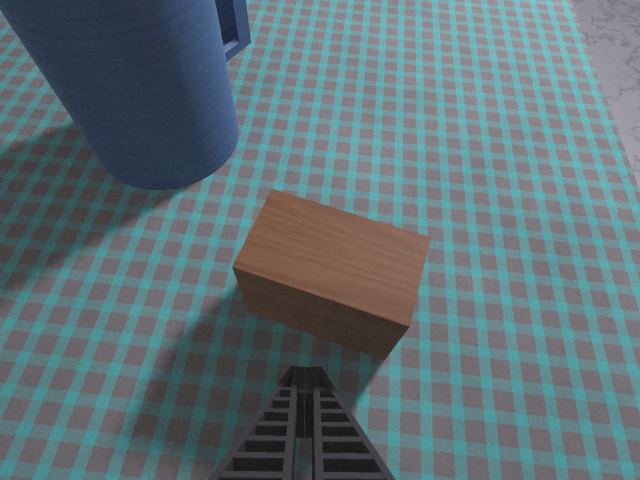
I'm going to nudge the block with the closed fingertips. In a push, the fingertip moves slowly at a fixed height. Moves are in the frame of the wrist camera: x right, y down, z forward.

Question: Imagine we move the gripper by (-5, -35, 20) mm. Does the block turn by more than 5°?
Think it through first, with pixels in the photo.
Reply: The push goes from (305, 387) to (294, 281).
In the photo, it goes mostly up.
The center of mass is at (330, 278). Projected to the push's height, it's at (328, 293).
The push's line passes left of the center of mass.
Pushing up, left of the center of mass, turns it clockwise.
Answer: Yes

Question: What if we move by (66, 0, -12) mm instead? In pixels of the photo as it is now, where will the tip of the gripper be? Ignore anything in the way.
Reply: (508, 401)

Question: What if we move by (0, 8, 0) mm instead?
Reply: (305, 410)

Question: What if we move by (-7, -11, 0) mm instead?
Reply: (285, 357)

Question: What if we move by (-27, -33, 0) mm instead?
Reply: (229, 293)
